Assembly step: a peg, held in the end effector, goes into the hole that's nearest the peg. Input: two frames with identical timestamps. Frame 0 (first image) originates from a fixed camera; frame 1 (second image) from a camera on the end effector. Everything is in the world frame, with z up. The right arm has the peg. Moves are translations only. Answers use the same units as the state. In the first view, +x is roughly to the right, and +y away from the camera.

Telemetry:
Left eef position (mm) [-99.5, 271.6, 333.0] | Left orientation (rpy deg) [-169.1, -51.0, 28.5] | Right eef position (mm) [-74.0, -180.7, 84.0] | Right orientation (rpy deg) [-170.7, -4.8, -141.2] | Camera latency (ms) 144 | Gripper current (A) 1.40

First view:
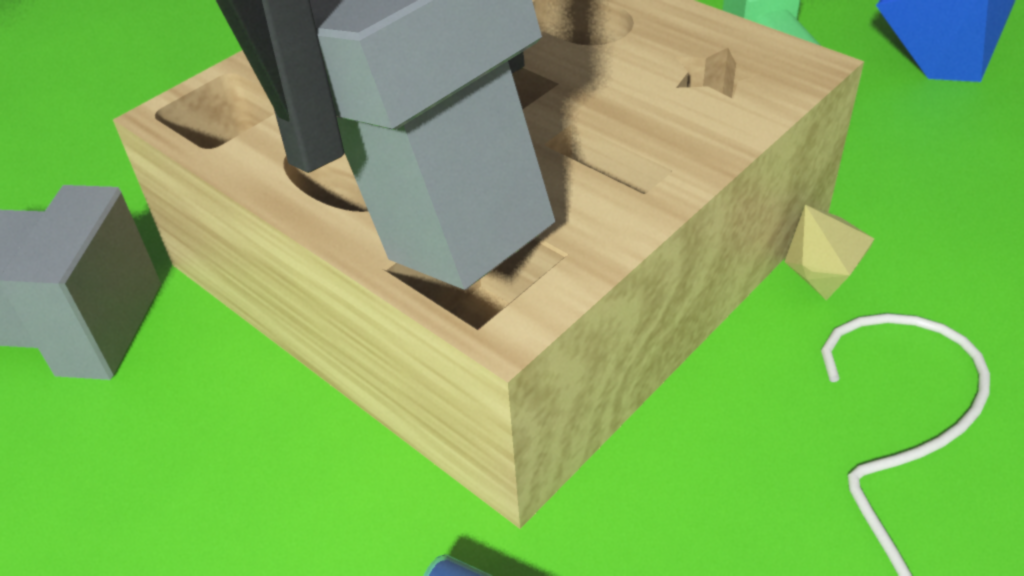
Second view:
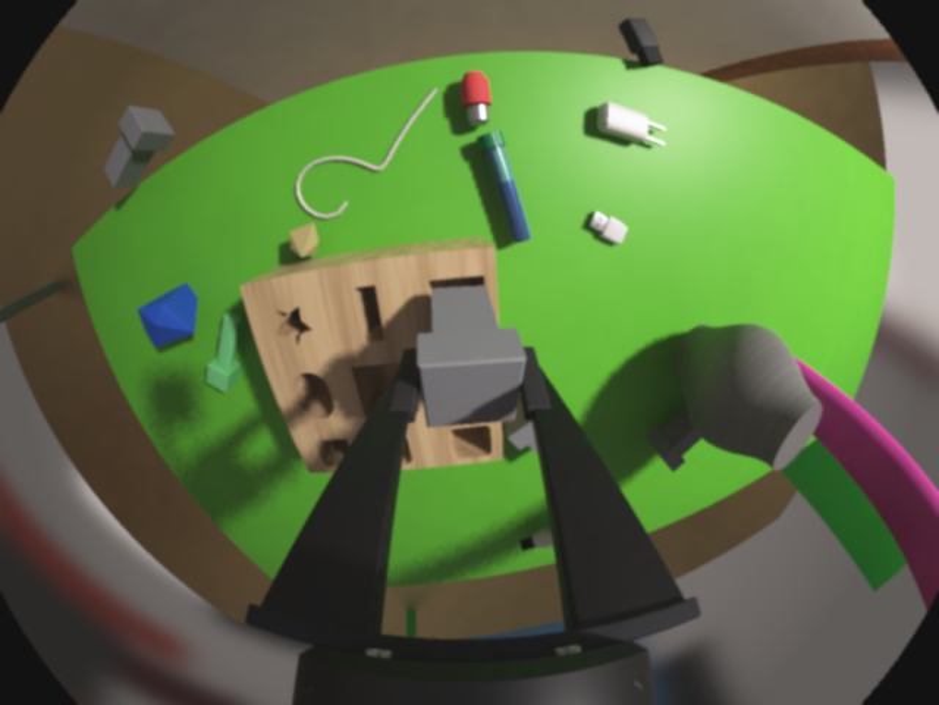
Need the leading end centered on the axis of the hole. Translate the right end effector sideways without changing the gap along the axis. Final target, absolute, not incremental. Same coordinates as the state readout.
[-73.7, -180.9, 84.0]
